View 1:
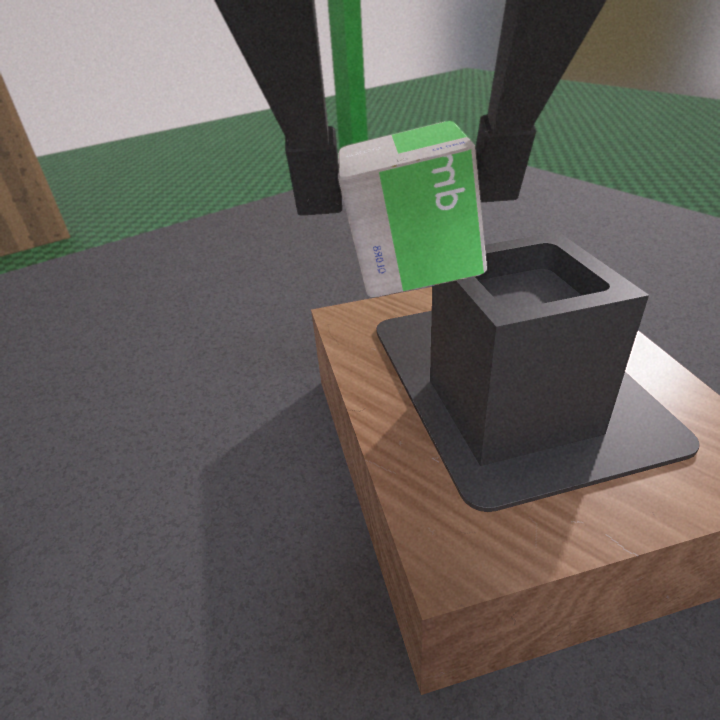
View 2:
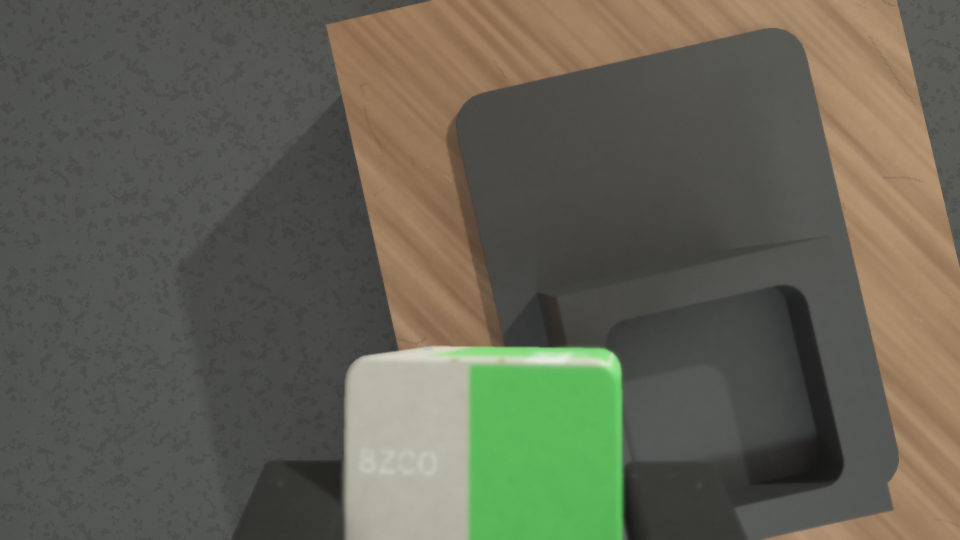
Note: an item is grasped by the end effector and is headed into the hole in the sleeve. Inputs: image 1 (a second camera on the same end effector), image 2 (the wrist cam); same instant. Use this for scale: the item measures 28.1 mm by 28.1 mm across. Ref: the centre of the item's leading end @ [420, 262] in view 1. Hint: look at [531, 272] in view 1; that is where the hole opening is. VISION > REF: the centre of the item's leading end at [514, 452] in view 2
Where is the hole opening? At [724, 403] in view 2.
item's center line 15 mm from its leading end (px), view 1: [410, 204]
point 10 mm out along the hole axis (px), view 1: [536, 237]
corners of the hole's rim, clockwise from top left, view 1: [457, 258], [551, 241], [616, 288], [506, 310]
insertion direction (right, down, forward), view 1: [0.06, 0.80, 0.60]
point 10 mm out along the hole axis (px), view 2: [747, 415]
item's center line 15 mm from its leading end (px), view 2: [497, 474]
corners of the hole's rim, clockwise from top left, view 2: [600, 324], [802, 279], [849, 482], [646, 527]
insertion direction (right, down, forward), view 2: [0.01, 0.01, 1.00]
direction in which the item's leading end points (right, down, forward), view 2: [0.17, 0.06, 0.98]
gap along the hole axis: 8.2 mm
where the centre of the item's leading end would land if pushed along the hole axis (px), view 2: [512, 440]
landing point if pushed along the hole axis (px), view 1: [420, 290]
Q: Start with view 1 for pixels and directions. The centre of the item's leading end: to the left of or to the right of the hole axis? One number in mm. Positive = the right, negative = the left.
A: -28.2
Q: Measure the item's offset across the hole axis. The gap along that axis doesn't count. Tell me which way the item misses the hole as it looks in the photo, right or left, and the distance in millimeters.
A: Left, 28.2 millimeters
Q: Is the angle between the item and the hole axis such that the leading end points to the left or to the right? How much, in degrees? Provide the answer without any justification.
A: 9.7 degrees right
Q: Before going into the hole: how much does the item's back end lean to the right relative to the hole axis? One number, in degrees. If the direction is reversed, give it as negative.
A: -9.7
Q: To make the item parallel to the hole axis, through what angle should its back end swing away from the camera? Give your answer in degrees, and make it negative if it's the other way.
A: -0.4
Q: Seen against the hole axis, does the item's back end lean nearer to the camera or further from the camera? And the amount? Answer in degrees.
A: 0.4 degrees further
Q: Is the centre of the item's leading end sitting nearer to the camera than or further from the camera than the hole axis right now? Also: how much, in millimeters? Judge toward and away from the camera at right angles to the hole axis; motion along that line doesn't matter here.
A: 12.8 mm nearer
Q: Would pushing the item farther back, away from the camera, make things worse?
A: No
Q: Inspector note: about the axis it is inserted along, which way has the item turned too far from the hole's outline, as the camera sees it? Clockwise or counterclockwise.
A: clockwise
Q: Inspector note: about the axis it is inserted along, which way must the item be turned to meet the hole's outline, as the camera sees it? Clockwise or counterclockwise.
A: counterclockwise
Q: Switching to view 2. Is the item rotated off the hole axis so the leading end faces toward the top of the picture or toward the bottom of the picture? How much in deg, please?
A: 2.8 degrees down
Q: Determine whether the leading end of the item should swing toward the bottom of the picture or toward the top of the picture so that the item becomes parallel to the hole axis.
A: up
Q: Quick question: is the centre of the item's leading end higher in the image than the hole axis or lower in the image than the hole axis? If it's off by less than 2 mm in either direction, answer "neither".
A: lower
